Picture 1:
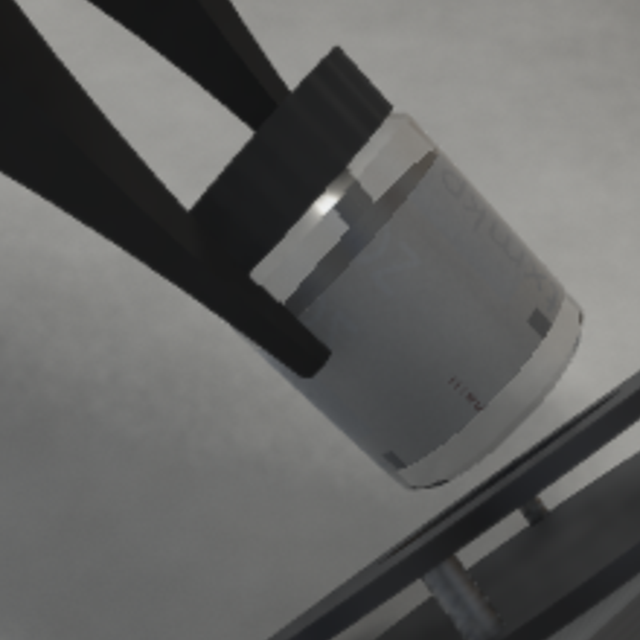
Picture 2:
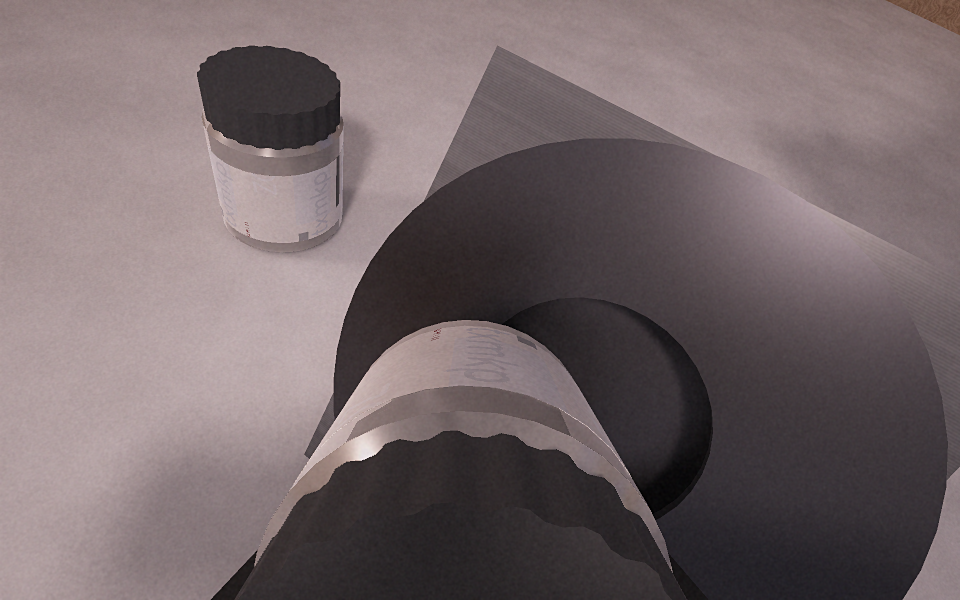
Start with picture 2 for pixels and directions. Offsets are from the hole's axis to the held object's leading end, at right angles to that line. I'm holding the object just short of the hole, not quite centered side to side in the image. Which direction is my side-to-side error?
Leftward.
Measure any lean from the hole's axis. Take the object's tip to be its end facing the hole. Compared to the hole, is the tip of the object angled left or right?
Left.
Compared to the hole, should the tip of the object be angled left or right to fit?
Right.
